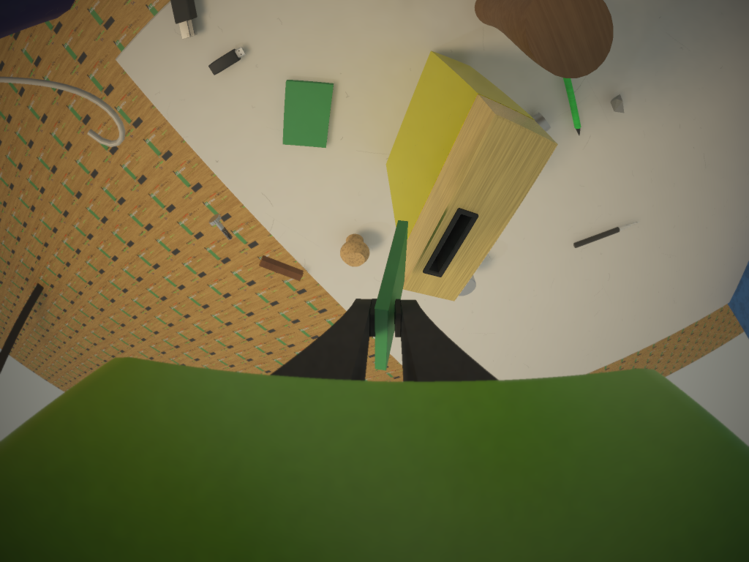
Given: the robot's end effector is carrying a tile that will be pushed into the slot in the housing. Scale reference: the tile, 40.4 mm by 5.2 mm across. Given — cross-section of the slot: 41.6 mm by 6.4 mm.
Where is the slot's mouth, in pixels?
(449, 245)

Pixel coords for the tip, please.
(401, 252)

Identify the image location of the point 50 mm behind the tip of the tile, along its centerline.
(385, 322)

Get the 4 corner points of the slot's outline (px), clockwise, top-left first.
(461, 214), (472, 218), (438, 273), (428, 270)

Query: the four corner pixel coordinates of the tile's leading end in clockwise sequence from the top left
(398, 219), (408, 221), (404, 280), (395, 279)

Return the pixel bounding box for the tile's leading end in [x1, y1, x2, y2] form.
[395, 219, 408, 280]

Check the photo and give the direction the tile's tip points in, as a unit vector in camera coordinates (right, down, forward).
[0.19, -0.65, 0.74]

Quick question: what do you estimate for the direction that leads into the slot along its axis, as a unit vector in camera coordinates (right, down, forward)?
[0.01, -0.70, 0.71]

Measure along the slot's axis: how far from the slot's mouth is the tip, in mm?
3.1 mm

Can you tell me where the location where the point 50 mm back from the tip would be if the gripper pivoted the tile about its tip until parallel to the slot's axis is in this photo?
(405, 328)

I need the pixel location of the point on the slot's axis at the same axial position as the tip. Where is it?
(450, 249)

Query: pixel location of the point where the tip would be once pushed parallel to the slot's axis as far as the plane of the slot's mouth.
(401, 248)

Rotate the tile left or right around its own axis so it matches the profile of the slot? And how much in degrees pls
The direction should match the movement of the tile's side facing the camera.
right, 18 deg

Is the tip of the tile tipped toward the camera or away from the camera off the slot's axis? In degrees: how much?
away, 5 deg

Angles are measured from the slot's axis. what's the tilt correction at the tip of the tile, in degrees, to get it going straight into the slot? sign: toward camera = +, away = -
+5°

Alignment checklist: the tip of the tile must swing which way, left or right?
left

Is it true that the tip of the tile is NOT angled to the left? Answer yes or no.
yes
